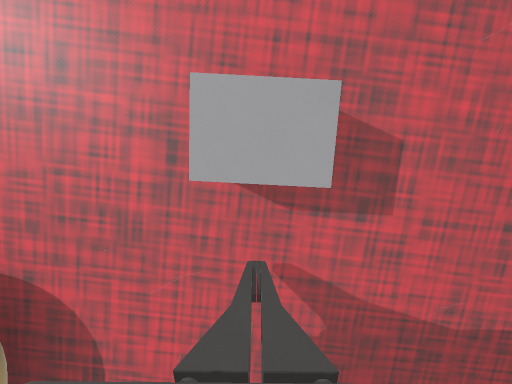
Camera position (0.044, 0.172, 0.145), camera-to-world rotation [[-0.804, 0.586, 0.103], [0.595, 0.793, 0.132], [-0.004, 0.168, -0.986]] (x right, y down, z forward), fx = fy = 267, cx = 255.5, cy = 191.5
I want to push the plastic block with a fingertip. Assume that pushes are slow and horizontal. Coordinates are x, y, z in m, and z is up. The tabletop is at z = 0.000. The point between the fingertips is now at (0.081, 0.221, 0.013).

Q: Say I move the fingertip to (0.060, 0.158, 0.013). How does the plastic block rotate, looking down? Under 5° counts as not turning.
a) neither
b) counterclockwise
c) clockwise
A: c

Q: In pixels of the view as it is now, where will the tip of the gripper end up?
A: (214, 141)

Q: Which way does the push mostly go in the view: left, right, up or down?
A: up

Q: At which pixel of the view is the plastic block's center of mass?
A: (261, 134)

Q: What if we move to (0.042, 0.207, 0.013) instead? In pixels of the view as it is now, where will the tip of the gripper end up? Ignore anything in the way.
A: (301, 201)
